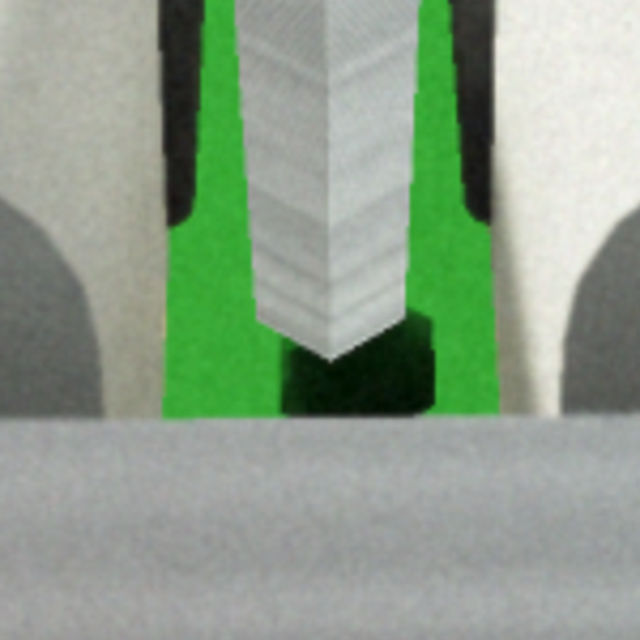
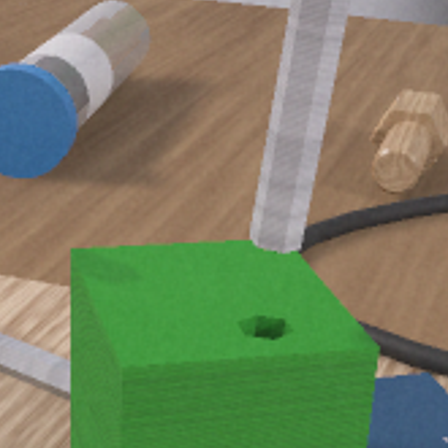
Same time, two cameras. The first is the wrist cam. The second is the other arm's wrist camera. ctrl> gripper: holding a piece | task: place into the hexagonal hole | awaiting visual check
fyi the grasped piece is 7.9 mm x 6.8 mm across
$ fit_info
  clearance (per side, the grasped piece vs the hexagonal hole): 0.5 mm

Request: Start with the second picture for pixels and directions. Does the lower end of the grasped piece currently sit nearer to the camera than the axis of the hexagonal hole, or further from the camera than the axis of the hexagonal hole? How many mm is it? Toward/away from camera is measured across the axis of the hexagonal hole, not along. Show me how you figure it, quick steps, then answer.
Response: The second picture: tip at (274, 243), hexagonal hole at (265, 327)
The first picture: tip at (329, 279), hexagonal hole at (356, 365)
Let g be the gap along the axis, d the offset away from the second picture's camera, and s the offset to the right in the second picture
s ≈ 0.4 mm
In the second picture it looks 12.5 mm out along the axis: 0.91 g + 0.42 d = 12.5
In the first picture it looks 4.1 mm out along the axis: 0.36 g + 0.79 d - 0.5 s = 4.1
Solving: g = 14.2 mm, d = -1.0 mm
Answer: 1.0 mm nearer
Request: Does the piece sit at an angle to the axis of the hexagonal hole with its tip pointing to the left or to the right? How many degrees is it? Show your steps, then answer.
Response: Tip at (274, 243)
30 mm back along its center line: (313, 40)
If it were straight, that would be at (290, 37)
The difference has a component of 22.5 px to the right
At about 7.38 px/mm, that's 22.5 / 7.38 = 3.0 mm
Its tail end leans asin(3.0 / 30) = 6° that way, so its tip points to the left
Answer: 6° left
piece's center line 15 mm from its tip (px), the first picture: (328, 156)
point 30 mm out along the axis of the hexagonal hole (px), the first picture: (290, 117)
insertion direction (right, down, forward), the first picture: [0.11, 0.52, 0.85]
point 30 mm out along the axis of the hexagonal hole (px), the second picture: (280, 136)
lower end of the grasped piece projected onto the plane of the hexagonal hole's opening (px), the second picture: (267, 330)
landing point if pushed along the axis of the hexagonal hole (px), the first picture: (358, 385)
